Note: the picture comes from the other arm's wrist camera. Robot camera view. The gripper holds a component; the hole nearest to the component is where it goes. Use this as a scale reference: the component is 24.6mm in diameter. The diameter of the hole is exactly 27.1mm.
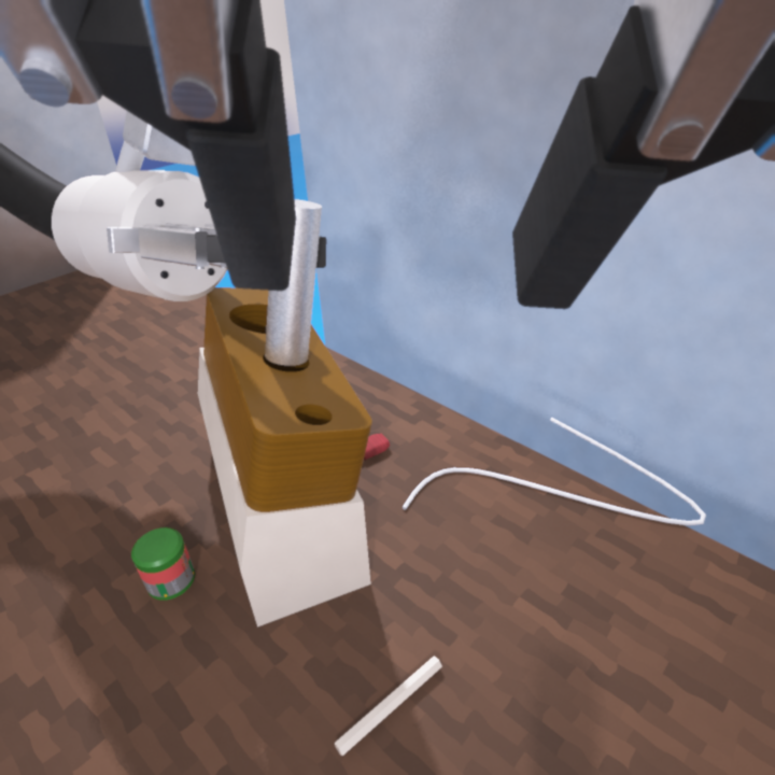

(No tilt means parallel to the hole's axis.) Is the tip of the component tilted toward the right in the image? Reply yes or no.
yes
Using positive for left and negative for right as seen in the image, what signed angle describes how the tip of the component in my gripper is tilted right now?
-3°
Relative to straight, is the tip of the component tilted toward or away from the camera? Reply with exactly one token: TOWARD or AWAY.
TOWARD
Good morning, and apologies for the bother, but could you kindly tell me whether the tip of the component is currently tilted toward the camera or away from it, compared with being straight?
Toward
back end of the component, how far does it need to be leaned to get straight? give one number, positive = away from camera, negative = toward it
-4°
